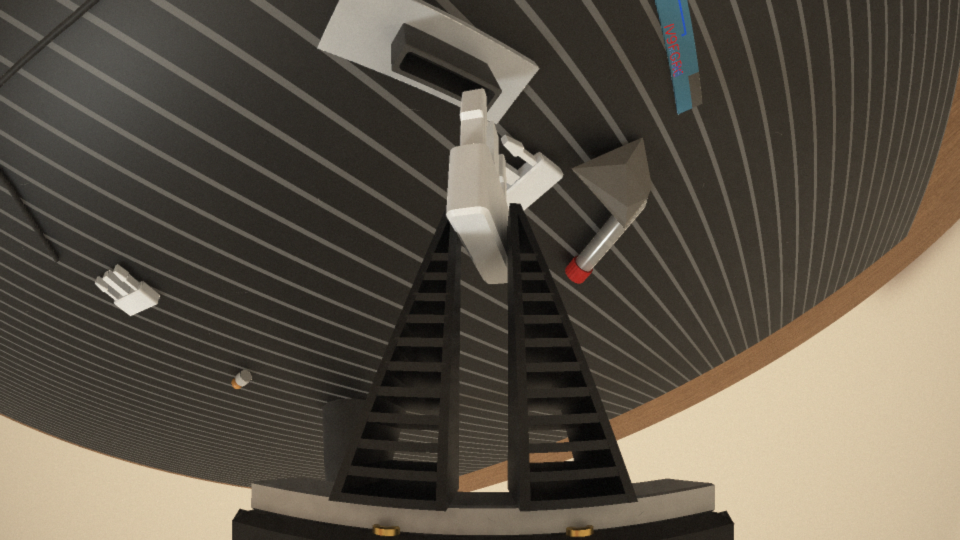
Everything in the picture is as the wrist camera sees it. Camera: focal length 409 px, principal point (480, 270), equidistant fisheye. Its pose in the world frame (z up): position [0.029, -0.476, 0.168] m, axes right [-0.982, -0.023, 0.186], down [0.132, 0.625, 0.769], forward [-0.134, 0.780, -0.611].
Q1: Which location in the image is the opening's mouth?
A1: (448, 80)

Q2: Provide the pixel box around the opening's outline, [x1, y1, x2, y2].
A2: [397, 50, 496, 108]

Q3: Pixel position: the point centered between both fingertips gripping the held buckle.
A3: (484, 217)

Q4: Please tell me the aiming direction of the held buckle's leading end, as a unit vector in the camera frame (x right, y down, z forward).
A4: [0.01, -0.91, 0.41]

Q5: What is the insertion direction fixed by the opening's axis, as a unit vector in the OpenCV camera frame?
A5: [-0.19, -0.77, 0.61]

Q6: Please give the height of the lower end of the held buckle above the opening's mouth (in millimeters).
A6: 32.1

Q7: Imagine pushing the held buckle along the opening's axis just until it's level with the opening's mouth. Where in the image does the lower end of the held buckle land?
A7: (467, 83)

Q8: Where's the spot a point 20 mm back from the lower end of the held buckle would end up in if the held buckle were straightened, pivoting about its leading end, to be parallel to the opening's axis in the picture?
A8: (501, 169)

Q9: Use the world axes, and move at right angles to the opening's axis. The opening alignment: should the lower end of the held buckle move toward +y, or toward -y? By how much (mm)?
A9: 1.8 mm -y

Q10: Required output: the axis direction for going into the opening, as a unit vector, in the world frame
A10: [0.00, 0.00, -1.00]

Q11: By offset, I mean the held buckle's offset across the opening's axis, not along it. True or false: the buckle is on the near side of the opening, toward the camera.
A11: False

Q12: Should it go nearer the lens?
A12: Yes

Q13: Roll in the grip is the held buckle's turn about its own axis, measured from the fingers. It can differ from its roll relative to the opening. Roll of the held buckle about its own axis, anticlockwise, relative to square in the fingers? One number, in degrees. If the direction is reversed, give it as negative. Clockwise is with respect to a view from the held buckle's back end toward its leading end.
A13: 13

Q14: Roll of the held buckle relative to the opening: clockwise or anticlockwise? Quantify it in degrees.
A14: 42 degrees clockwise

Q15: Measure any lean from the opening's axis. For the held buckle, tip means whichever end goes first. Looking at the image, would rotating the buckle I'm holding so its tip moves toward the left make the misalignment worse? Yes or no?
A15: No

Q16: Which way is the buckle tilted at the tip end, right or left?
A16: Right

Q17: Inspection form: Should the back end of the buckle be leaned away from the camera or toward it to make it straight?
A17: The back end should be leaned 11° toward the camera.

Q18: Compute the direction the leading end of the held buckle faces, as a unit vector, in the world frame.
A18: [-0.18, -0.25, -0.95]

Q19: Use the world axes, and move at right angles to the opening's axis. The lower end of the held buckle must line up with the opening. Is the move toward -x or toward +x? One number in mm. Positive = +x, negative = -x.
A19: 6.7
